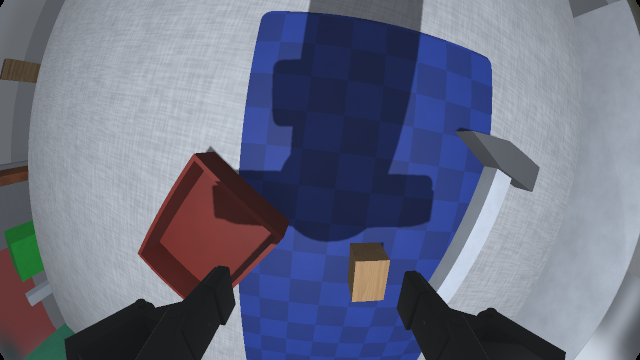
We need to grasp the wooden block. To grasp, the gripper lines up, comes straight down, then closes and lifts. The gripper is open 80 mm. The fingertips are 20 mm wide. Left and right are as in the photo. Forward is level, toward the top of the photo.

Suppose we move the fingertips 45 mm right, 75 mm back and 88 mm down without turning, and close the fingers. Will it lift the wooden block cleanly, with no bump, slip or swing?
Yes

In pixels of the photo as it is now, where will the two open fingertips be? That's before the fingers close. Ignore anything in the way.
(324, 298) and (404, 295)

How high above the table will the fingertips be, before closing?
28 mm

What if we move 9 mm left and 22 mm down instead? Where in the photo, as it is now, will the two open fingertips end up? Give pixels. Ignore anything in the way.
(231, 263) and (373, 269)

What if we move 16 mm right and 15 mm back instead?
(268, 313) and (423, 309)
